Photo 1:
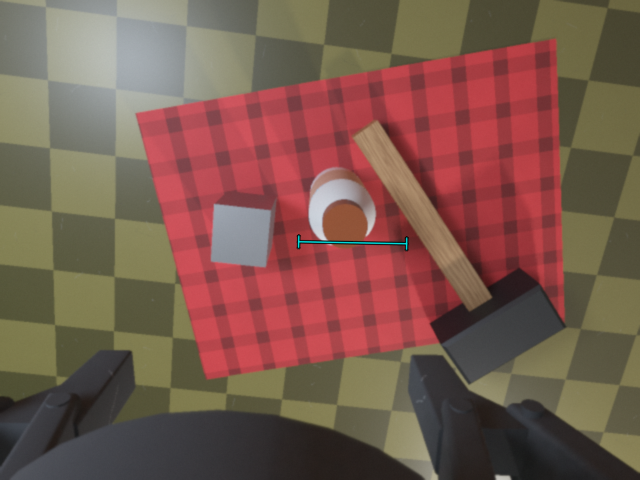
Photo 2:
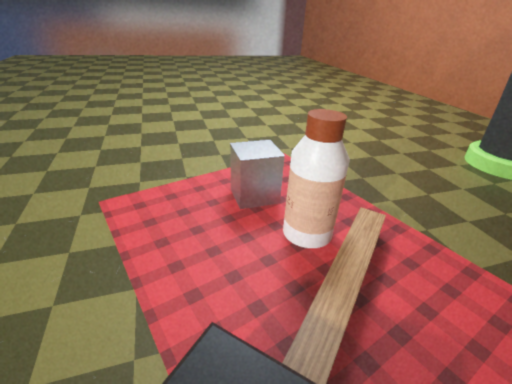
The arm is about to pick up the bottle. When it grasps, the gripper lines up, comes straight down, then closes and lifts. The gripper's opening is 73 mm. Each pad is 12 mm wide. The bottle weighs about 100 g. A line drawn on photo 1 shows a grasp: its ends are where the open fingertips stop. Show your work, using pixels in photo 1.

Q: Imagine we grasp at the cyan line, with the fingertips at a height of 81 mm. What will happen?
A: Open fingertips: (298, 241) and (406, 243)
Way in: clear.
The fingers overlap it by 28 mm from their tips.
They meet a corner or a slope.
That's too steep for friction to hold.
Answer: It slips out as the fingers close.
